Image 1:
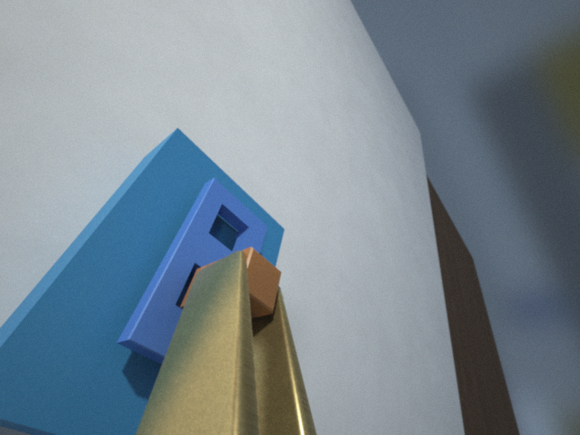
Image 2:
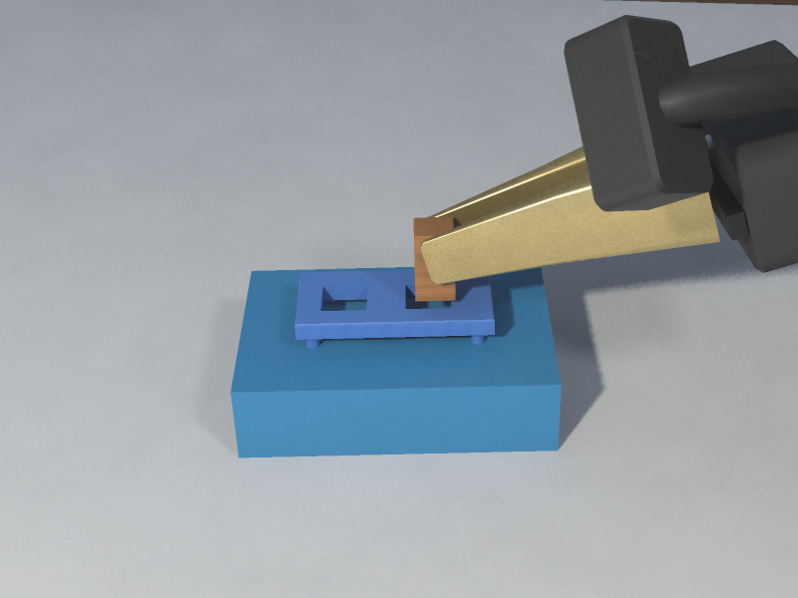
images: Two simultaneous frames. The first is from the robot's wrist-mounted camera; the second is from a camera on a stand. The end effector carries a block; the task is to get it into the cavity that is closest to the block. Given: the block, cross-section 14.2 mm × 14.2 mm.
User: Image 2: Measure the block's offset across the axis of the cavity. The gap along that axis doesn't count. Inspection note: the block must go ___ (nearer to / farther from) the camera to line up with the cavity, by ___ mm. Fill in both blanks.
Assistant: Farther from, 1 mm

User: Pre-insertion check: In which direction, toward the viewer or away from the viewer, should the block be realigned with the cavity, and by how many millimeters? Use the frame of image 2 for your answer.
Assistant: Away from the viewer, 1 mm

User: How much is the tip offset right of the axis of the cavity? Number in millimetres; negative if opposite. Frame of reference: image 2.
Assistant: +2

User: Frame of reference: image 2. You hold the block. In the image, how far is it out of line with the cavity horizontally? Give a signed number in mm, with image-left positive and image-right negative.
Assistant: -2 mm

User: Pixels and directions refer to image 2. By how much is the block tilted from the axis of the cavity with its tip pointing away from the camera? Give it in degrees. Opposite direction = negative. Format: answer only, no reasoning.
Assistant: -0.6
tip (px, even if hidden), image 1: (204, 298)
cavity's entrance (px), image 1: (204, 294)
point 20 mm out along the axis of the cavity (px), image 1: (244, 281)
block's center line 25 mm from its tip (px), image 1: (258, 280)
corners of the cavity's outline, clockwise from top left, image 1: (194, 262), (228, 286), (214, 328), (175, 304)
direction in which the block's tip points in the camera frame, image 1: [-0.77, 0.34, 0.53]
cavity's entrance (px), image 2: (428, 295)
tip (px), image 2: (434, 291)
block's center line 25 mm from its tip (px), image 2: (433, 231)
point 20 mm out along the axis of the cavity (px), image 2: (427, 248)
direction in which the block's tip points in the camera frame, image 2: [0.03, 0.84, 0.55]
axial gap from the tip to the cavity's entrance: 2 mm
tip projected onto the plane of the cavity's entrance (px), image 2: (434, 297)
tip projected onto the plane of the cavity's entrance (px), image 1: (199, 299)
